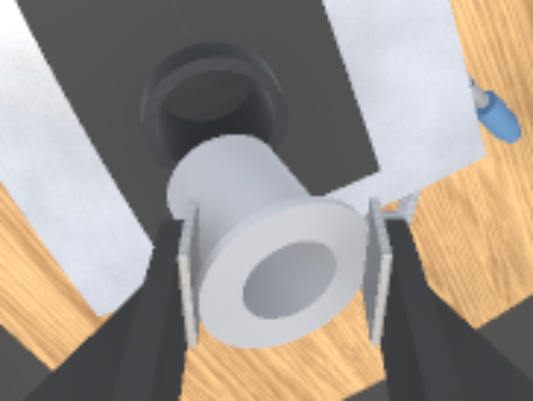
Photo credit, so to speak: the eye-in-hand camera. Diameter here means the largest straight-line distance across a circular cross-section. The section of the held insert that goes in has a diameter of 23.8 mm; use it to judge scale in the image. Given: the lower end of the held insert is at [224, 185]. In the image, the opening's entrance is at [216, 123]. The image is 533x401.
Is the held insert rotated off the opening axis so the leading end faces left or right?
left
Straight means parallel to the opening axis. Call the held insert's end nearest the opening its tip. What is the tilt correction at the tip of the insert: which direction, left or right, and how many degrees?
Right, 12.3°
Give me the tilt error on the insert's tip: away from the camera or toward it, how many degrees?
Toward the camera, 3.0°
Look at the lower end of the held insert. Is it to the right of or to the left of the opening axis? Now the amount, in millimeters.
1.6 mm left
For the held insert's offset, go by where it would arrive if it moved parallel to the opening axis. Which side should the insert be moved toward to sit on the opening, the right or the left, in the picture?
right
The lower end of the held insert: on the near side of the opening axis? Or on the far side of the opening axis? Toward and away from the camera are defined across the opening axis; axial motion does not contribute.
far side
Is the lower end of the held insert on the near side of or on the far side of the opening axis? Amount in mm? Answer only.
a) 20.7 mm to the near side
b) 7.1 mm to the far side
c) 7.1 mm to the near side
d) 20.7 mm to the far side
b
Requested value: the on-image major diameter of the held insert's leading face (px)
118
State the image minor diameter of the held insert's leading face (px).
90
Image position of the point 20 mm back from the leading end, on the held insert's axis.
[265, 245]
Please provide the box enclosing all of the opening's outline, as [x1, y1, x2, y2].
[156, 69, 274, 173]
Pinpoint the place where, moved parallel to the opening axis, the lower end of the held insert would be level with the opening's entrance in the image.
[216, 152]
